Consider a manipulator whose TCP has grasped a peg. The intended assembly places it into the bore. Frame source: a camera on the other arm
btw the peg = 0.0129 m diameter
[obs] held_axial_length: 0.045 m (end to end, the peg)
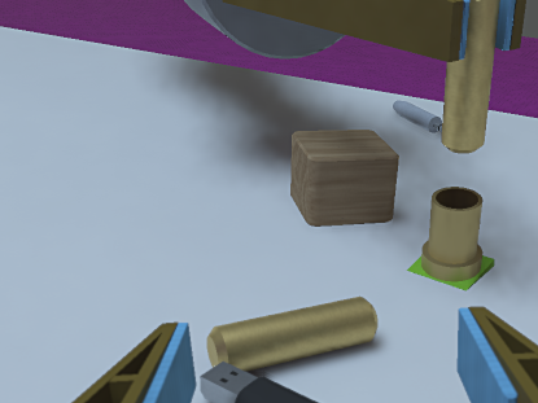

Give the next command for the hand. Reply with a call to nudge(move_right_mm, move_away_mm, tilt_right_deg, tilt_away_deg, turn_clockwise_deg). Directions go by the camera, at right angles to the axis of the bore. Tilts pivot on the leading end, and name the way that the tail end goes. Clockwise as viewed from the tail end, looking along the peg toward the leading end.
nudge(-0.1, 0.1, 0, 0, 0)
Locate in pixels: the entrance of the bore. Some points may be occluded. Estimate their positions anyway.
(457, 198)
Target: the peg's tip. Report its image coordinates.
(462, 147)
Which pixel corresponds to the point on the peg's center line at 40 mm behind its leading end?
(474, 7)
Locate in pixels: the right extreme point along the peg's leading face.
(477, 148)
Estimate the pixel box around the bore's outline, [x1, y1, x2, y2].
[435, 188, 478, 209]
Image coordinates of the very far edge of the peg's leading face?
(462, 141)
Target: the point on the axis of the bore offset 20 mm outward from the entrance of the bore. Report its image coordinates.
(462, 139)
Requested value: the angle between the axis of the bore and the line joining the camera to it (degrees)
62°
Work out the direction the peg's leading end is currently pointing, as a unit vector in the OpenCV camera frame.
[0.01, 0.79, 0.61]
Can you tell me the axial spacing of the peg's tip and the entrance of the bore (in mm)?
17.4 mm
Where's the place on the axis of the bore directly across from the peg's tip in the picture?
(461, 147)
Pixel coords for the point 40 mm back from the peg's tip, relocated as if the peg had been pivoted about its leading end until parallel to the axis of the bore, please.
(475, 7)
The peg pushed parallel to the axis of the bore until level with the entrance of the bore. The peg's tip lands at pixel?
(457, 198)
